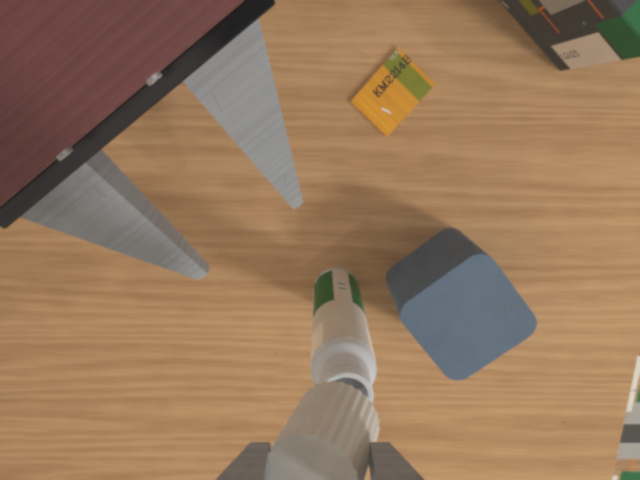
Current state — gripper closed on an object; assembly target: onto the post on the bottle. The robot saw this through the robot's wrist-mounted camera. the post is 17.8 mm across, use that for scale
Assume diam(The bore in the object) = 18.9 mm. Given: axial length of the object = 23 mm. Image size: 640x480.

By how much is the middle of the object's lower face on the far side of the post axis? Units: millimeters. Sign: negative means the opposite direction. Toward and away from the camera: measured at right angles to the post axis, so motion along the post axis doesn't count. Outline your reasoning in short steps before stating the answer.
Leading end at (338, 418), post at (346, 397)
Gap along the axis ≈ 19.7 mm
Pushed straight on, it lands at (336, 379)
Its miss has a component of 18.5 px towards the camera
Scale that way ≈ 2.73 px/mm
Offset = 18.5 / 2.73 = 6.8 mm
Answer: -6.8

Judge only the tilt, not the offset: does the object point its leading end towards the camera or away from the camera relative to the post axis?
Away

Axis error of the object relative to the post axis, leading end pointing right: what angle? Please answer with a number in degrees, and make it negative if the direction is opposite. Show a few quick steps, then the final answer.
Leading end at (338, 418)
20 mm back along its center line: (316, 467)
If it were straight, that would be at (341, 471)
The difference has a component of 25.5 px left
At about 4.17 px/mm, that's 25.5 / 4.17 = 6.1 mm
Its rear end leans asin(6.1 / 20) = 18° that way, so its leading end points right
Answer: 18
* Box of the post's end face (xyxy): [318, 373, 373, 421]
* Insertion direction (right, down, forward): [0.00, -0.26, 0.96]
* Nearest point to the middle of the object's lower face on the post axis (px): (350, 438)
